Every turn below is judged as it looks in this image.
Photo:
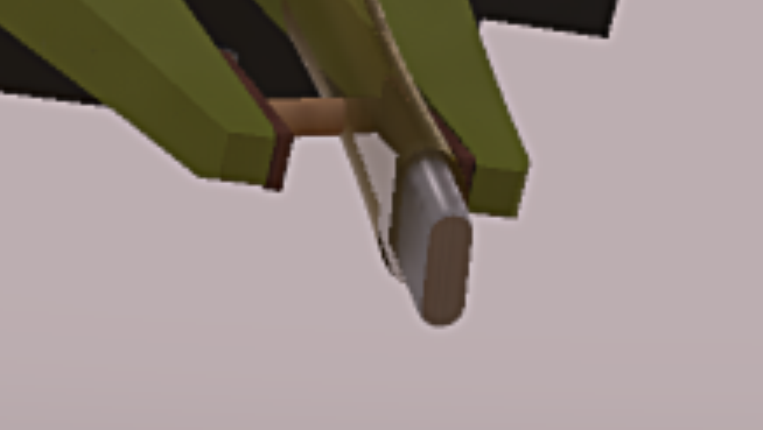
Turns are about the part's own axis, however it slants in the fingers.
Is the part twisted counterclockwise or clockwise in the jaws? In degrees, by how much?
Counterclockwise, 12°
